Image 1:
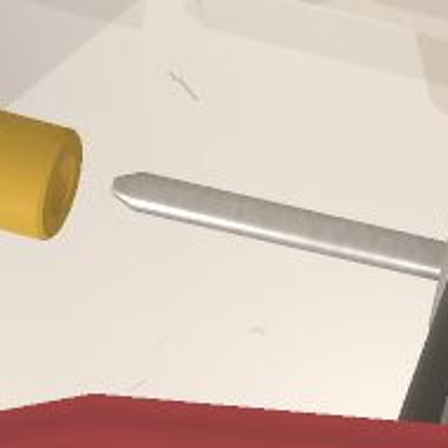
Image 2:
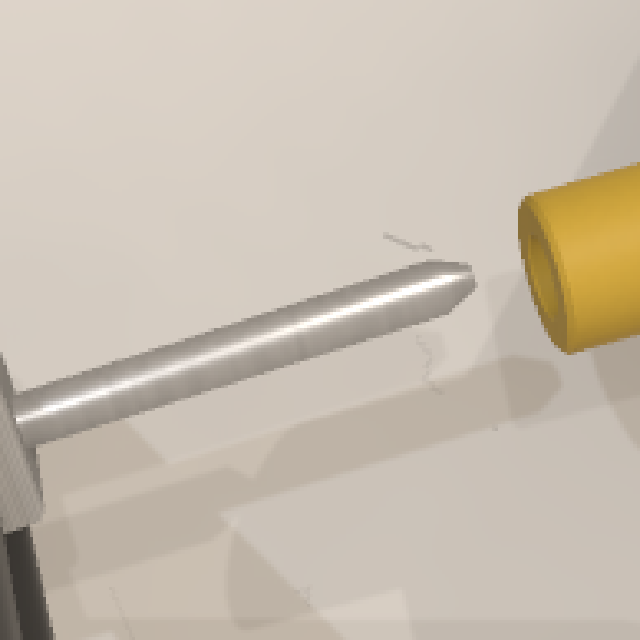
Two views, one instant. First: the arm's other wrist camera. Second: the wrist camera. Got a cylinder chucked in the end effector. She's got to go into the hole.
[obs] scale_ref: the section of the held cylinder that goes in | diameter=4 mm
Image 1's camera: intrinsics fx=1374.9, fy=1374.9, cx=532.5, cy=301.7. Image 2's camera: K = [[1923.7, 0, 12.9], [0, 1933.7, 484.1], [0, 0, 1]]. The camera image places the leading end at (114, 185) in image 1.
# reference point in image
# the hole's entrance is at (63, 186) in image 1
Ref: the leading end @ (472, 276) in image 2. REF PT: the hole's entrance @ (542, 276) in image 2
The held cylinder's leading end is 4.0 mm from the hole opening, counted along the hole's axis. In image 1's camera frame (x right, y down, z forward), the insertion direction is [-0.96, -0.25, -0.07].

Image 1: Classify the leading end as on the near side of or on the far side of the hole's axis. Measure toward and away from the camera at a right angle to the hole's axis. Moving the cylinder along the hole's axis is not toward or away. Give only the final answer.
far side
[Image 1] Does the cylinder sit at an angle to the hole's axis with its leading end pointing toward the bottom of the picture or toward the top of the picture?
down
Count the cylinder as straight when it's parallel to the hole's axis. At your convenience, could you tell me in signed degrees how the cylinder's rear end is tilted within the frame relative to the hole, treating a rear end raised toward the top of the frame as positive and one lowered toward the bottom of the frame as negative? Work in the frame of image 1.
+2°
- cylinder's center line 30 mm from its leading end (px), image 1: (410, 254)
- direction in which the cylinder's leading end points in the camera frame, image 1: [-0.97, -0.22, -0.06]
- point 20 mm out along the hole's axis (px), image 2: (258, 358)
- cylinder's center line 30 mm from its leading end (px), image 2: (63, 408)
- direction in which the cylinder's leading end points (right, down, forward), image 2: [0.95, -0.30, -0.10]
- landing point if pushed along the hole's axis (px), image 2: (528, 260)
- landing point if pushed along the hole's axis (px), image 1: (74, 175)
